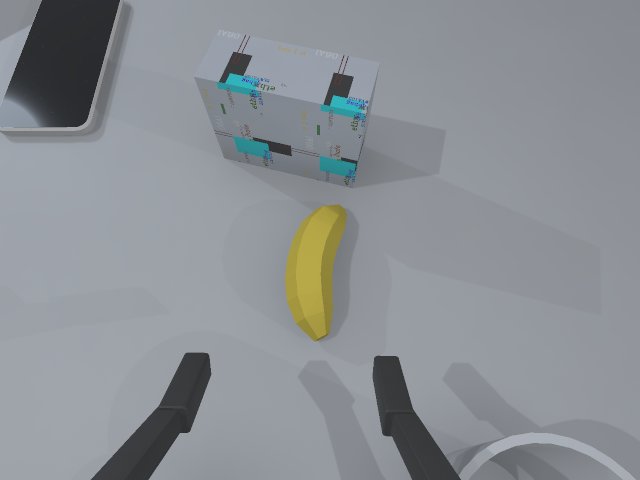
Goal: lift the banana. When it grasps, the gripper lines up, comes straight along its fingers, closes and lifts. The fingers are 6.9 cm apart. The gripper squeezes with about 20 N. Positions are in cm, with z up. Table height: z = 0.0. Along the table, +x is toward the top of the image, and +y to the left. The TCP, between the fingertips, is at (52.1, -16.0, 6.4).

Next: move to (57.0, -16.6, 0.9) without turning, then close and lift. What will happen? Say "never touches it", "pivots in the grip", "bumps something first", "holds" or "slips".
holds

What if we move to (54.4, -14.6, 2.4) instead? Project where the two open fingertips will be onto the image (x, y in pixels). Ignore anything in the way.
(209, 326) and (336, 329)

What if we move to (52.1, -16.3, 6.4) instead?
(219, 364) and (381, 367)

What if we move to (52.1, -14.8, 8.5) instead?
(165, 359) and (349, 362)

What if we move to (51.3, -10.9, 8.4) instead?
(57, 380) and (245, 383)
